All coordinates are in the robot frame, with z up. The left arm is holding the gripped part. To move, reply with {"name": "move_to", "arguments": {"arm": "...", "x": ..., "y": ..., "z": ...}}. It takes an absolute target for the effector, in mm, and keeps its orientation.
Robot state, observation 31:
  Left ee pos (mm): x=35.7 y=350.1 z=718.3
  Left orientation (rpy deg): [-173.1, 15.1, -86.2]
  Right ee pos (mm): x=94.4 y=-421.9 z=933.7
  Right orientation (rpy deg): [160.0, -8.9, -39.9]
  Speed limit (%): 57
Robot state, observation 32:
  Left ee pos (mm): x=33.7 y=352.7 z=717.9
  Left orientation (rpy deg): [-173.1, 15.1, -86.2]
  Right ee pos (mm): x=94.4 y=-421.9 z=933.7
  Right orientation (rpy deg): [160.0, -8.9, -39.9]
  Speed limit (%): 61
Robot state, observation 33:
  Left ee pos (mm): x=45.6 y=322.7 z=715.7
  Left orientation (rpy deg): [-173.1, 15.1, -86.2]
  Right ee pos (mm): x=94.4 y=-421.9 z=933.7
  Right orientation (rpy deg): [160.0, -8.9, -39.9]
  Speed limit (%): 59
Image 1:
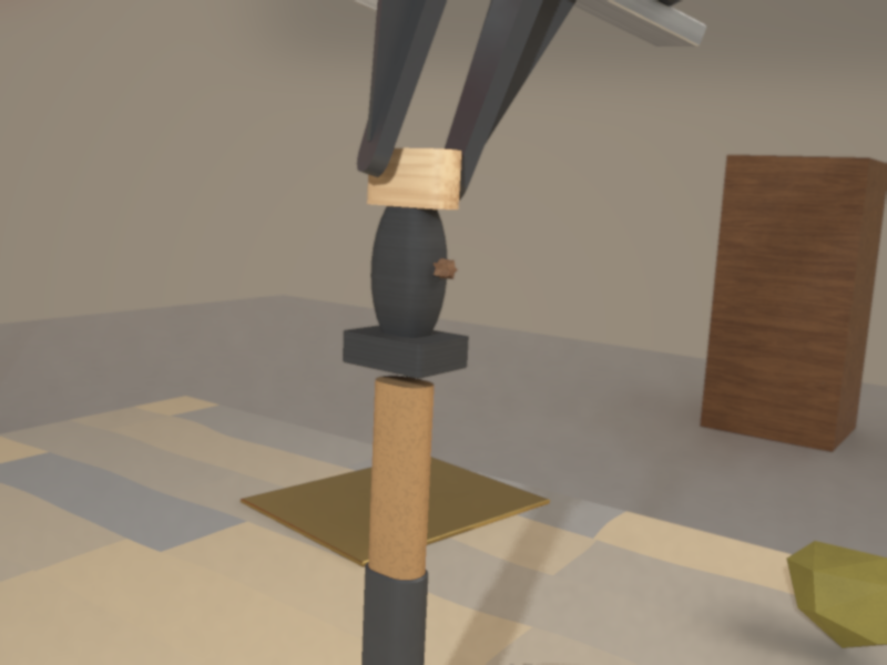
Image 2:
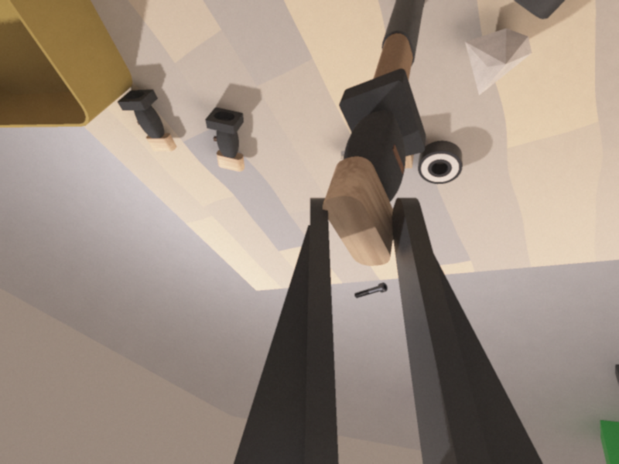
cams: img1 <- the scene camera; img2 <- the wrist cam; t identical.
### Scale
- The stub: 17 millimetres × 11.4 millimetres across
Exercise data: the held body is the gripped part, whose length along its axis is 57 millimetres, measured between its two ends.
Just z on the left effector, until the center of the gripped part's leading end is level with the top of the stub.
{"name": "move_to", "arguments": {"arm": "left", "x": 45.6, "y": 322.7, "z": 711.7}}
